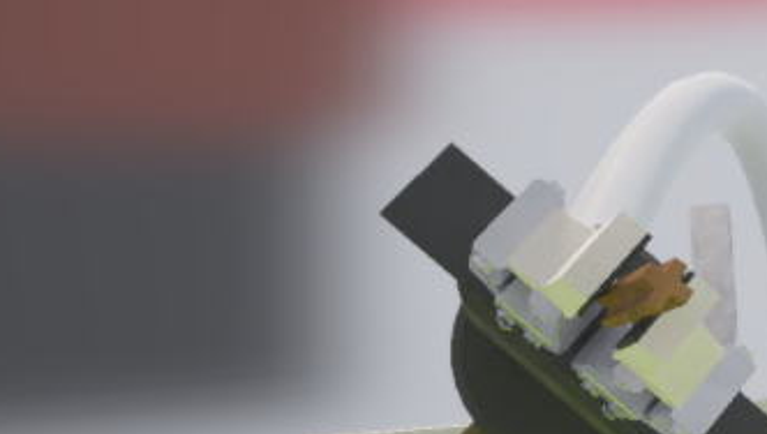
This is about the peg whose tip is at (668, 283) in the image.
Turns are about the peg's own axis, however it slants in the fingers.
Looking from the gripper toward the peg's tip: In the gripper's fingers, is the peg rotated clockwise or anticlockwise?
clockwise
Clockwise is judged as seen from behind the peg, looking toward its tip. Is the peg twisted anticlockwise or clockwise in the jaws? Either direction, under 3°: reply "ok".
clockwise
